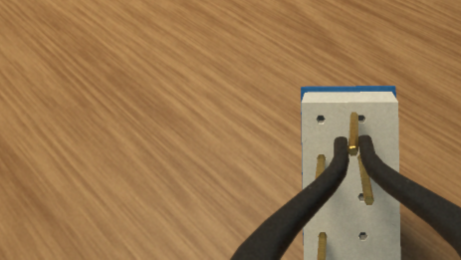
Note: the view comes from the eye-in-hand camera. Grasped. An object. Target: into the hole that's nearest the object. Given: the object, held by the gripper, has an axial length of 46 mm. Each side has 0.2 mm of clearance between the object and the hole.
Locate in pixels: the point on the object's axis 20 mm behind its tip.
(353, 128)
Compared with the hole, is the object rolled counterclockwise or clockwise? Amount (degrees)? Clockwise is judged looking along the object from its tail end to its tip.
Unclear from this view: somewhere between 8° clockwise and 22° counterclockwise. A closer look or another angle would help.
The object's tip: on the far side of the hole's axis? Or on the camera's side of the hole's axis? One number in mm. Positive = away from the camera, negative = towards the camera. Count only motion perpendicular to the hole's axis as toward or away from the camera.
-3.3
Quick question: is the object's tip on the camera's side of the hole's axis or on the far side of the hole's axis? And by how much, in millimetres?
3.3 mm to the camera's side
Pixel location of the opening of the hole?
(361, 119)
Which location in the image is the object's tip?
(354, 115)
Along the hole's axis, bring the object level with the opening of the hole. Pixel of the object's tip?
(353, 113)
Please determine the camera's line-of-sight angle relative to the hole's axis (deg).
16
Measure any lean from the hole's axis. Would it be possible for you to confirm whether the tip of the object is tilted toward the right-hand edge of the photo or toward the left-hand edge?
It is tilted toward the right-hand edge.
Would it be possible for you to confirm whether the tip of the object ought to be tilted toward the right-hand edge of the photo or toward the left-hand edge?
It ought to be tilted toward the left-hand edge.
